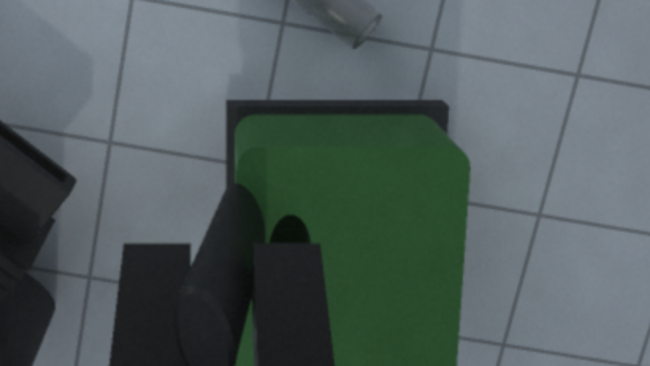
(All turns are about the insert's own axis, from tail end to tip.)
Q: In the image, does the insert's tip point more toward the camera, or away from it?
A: Away
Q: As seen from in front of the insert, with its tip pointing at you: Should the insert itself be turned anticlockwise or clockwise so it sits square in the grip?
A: Anticlockwise
